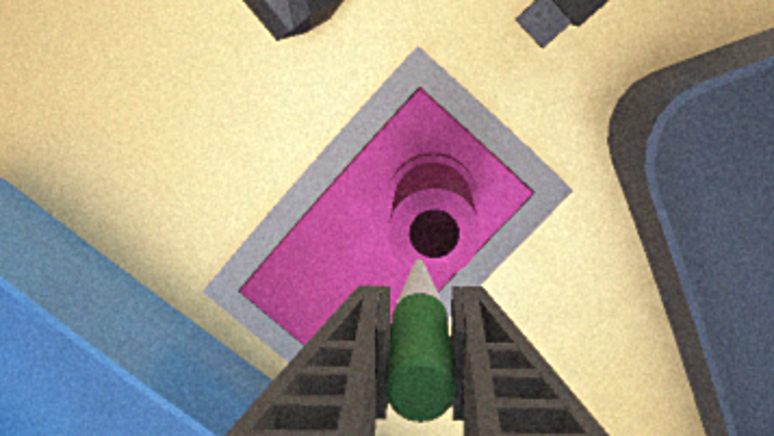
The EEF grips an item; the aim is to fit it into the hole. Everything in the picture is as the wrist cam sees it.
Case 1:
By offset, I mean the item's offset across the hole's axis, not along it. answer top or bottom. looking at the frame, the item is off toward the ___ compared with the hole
bottom

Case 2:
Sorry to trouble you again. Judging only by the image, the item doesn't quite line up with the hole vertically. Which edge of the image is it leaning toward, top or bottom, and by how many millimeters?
Bottom, 5.7 mm

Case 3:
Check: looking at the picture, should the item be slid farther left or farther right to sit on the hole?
Farther right

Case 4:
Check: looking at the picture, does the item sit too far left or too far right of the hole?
Too far left
